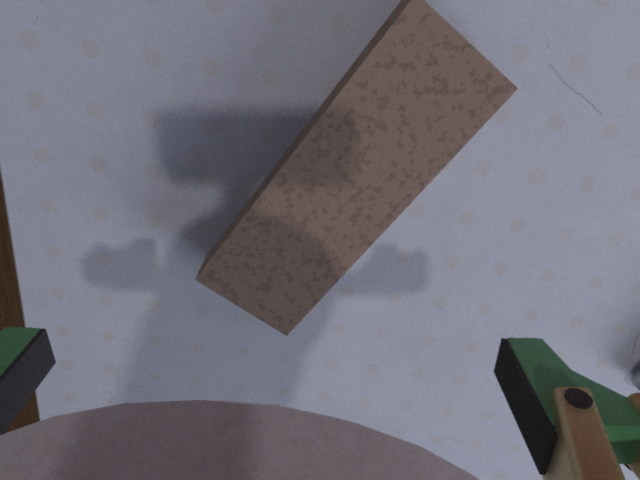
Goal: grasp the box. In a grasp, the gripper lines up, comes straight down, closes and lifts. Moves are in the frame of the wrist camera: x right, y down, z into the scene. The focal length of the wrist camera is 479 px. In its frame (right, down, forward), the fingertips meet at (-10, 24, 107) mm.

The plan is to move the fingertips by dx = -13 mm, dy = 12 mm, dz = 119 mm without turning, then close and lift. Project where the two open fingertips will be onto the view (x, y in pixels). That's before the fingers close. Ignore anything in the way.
(165, 316) and (376, 320)

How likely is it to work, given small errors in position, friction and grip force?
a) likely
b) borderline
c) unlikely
c
